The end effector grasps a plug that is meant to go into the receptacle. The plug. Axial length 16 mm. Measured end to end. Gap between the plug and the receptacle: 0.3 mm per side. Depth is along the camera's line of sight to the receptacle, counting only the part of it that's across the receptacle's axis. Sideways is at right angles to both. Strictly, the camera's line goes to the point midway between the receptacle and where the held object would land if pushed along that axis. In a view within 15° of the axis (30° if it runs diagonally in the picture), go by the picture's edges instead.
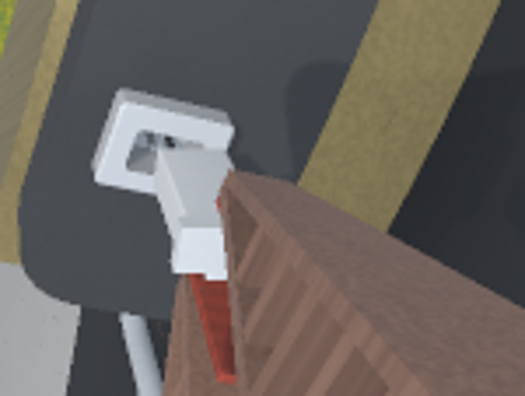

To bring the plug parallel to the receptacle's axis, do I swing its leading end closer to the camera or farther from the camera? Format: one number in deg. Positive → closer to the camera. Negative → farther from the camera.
1

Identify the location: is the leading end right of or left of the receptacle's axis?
right

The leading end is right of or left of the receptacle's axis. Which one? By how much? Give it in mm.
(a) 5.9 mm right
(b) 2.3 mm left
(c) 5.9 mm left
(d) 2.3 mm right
d

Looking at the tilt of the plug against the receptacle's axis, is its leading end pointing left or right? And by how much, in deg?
left, 3°

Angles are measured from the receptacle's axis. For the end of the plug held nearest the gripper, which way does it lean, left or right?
right

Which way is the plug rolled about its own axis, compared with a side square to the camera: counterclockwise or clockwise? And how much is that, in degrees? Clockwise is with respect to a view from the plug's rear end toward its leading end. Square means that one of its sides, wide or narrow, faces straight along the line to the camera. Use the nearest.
clockwise, 28°

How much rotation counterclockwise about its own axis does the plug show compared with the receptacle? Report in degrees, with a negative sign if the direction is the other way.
12

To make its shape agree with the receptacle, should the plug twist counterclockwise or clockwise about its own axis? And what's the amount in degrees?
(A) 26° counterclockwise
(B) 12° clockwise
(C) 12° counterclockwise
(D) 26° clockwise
B

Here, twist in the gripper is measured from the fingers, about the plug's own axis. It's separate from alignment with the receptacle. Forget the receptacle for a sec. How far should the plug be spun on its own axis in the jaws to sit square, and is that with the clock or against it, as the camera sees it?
12 degrees with the clock

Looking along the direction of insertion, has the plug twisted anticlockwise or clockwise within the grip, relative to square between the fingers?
anticlockwise
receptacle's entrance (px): (165, 156)
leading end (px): (189, 167)
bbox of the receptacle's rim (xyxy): [123, 129, 207, 183]
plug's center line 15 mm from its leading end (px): (221, 243)
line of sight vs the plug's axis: 33°
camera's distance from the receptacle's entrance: 10.6 cm
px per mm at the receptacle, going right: 8.5

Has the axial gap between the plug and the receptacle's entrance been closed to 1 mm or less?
no
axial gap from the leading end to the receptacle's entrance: 4.4 mm
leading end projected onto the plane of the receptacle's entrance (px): (182, 147)
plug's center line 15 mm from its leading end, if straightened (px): (215, 247)
